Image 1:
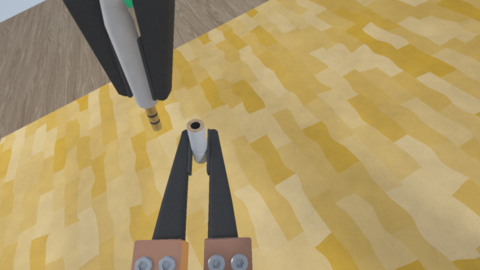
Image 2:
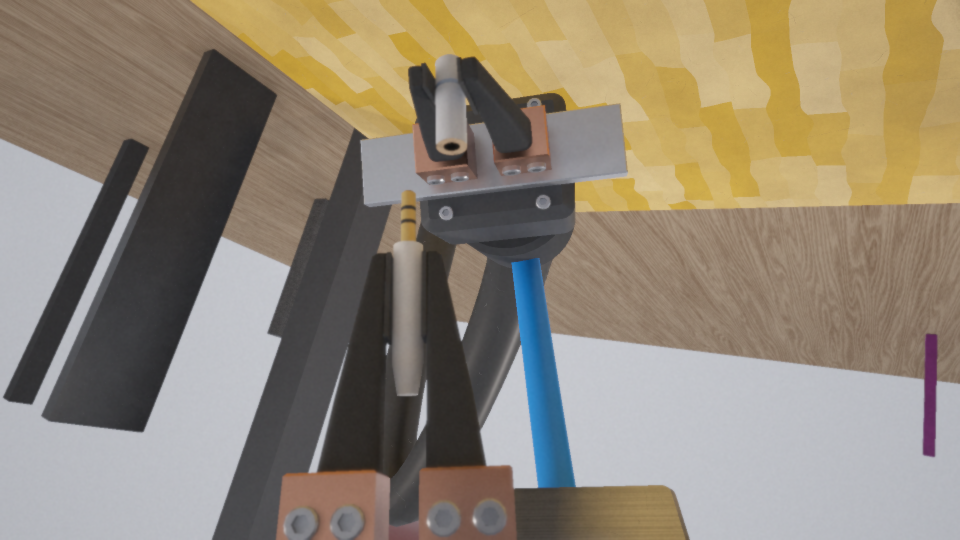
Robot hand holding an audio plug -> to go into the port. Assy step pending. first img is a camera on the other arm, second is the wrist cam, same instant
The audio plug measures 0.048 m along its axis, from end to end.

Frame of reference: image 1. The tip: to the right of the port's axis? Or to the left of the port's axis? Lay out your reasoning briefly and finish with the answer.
Tip at (157, 128), port at (195, 125)
Gap along the axis ≈ 6.7 mm
Pushed straight in, it lands at (161, 139)
Its miss has a component of 36.3 px left
Scale that way ≈ 2.6 px/mm
Offset = 36.3 / 2.6 = 14.0 mm
Answer: left
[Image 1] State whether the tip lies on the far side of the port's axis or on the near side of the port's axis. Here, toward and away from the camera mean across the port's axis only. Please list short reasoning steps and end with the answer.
Image 1: tip at (157, 128), port at (195, 125)
Image 2: tip at (408, 192), port at (451, 146)
Let g be the gap along the axis, d the offset away from image 1's camera, and s the offset to the right in image 1
s ≈ -14.0 mm
In image 1 it looks 1.4 mm out along the axis: 0.66 g + 0.75 d + 0.07 s = 1.4
In image 2 it looks 10.6 mm out along the axis: 0.85 g - 0.45 d - 0.27 s = 10.6
Solving: g = 6.6 mm, d = -2.7 mm
Answer: near side
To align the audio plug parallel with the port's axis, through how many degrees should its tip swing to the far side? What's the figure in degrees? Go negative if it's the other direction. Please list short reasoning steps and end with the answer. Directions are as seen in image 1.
Tip at (157, 128)
30 mm back along its center line: (132, 59)
If it were straight, that would be at (132, 59)
The difference has a component of 0.0 px to the far side
At about 2.11 px/mm, that's 0.0 / 2.11 = 0.0 mm
Its back end leans asin(0.0 / 30) = 0° that way
Answer: 0
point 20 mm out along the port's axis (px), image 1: (188, 87)
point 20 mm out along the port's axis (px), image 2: (453, 226)
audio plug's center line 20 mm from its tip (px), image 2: (408, 270)
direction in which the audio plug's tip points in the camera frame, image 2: [-0.04, -0.95, 0.32]
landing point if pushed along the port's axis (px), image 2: (408, 167)
